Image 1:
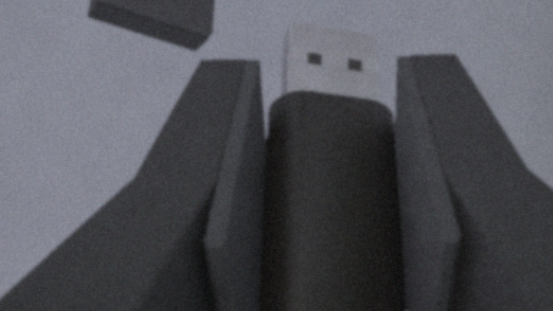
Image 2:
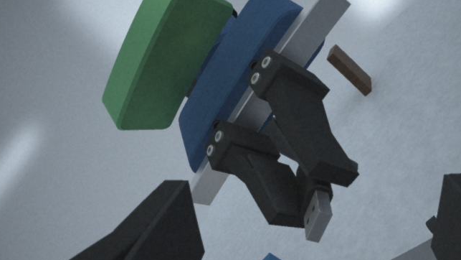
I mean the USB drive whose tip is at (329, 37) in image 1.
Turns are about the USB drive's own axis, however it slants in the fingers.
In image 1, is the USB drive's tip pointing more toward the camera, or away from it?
Away
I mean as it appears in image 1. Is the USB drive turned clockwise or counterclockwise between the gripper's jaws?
Clockwise
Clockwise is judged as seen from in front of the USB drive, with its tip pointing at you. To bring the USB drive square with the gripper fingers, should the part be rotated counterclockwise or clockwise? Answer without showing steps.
Clockwise
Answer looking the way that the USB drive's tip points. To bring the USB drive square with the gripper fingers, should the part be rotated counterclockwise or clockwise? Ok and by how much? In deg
Counterclockwise, 15.8 deg
